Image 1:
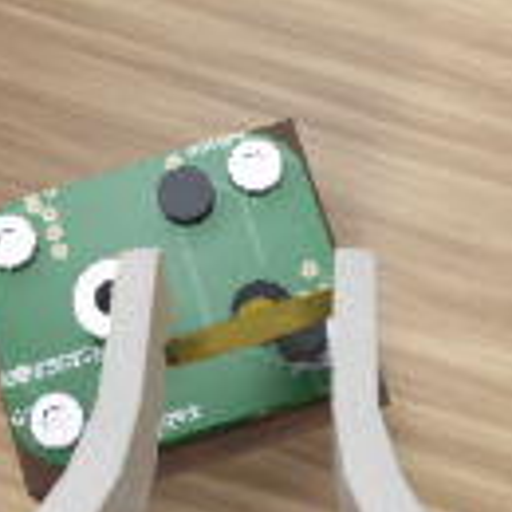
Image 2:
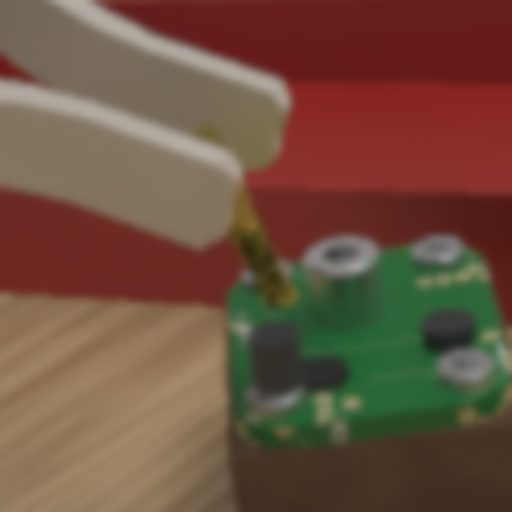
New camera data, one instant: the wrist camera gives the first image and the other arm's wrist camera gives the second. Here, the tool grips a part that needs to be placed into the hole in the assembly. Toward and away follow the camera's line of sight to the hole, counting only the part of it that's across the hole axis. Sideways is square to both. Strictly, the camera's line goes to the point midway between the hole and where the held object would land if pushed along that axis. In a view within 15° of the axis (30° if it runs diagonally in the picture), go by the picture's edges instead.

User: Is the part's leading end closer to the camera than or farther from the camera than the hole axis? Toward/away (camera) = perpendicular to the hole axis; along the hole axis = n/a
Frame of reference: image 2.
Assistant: Closer
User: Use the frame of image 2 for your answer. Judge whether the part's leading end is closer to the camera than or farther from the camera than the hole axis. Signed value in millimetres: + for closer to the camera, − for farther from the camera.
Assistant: 14.9
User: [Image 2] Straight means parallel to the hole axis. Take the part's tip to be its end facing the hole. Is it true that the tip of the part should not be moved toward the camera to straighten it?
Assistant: Yes
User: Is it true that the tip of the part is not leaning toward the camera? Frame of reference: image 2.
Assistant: No
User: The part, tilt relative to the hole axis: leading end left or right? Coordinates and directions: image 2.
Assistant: Right
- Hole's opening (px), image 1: (113, 297)
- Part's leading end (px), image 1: (262, 315)
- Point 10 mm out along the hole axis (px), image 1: (97, 272)
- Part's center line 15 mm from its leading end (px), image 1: (250, 327)
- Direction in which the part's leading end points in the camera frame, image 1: [0.01, 0.07, 1.00]
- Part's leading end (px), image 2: (282, 301)
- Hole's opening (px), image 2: (340, 253)
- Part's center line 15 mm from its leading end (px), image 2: (225, 192)
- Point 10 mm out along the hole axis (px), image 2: (330, 180)
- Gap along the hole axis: 2.3 mm
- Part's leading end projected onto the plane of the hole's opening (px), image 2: (284, 318)
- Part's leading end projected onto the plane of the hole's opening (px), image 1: (263, 320)
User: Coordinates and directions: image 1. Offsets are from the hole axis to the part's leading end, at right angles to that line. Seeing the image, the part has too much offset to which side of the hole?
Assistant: The right
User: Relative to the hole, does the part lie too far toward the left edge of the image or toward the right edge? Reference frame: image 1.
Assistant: It lies too far toward the right edge.
